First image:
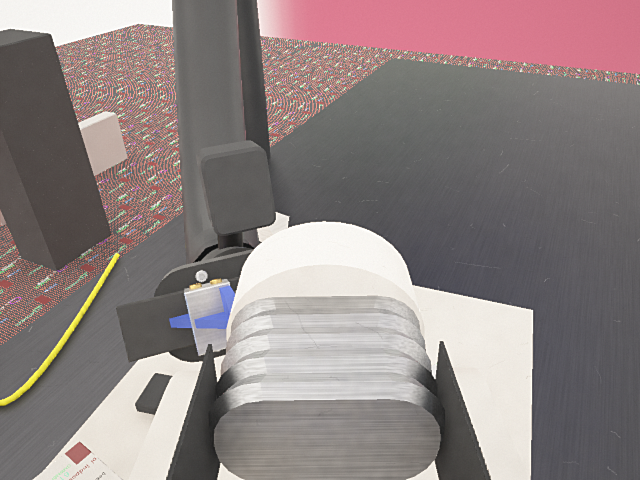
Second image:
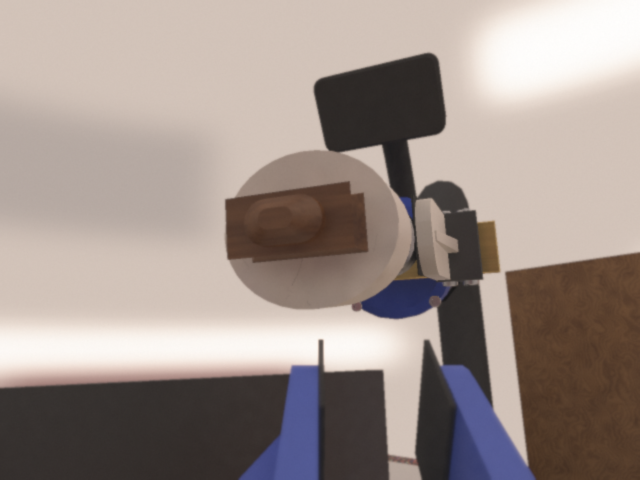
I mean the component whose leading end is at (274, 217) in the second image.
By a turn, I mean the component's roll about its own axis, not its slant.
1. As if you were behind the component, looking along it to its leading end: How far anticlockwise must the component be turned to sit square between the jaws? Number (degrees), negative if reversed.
0
